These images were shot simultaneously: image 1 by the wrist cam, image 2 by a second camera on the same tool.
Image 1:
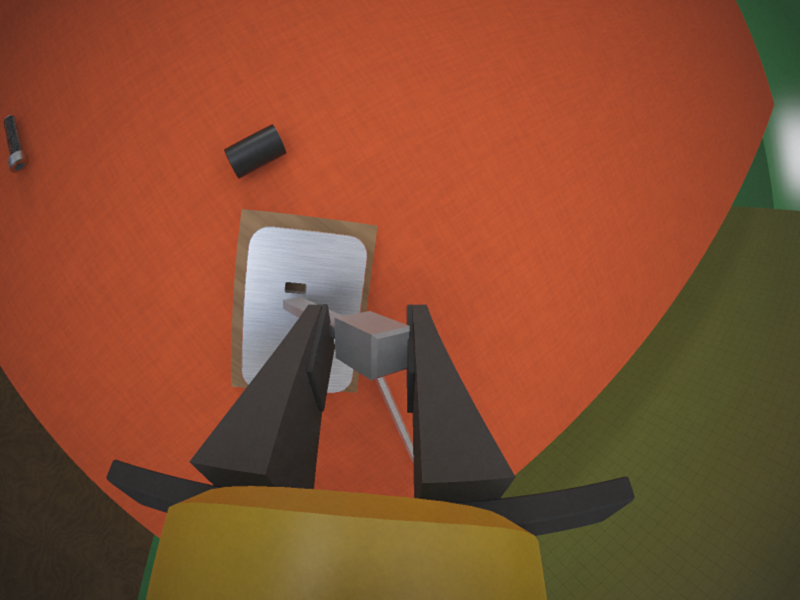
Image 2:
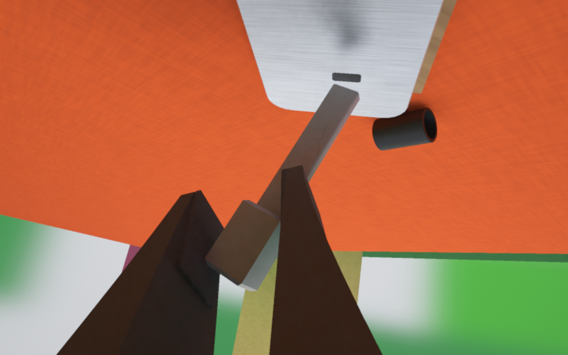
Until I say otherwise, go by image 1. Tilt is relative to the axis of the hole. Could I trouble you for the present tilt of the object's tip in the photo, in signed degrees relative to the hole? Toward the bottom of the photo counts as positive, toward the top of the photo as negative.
-3°
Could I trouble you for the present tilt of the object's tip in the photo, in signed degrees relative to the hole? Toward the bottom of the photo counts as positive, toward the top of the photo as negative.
-3°
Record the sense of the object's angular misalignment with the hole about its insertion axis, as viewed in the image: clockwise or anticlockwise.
anticlockwise
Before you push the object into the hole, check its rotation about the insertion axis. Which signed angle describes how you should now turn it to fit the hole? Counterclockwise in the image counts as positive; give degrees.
-8°
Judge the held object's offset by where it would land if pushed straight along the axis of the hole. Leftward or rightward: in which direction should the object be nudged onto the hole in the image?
Rightward
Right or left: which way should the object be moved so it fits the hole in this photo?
right
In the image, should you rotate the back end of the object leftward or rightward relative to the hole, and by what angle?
Leftward, 22°
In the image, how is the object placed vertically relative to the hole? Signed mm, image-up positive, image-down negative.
-5 mm
